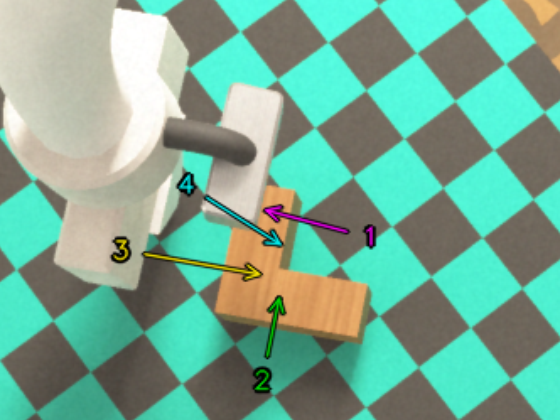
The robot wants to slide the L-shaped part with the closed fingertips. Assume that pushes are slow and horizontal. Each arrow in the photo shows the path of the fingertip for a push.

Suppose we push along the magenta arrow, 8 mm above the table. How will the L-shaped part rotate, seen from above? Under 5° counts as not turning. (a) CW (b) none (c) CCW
c

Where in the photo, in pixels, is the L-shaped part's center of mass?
(284, 276)

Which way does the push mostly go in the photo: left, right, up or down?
left

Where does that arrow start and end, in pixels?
From (347, 231) to (266, 210)
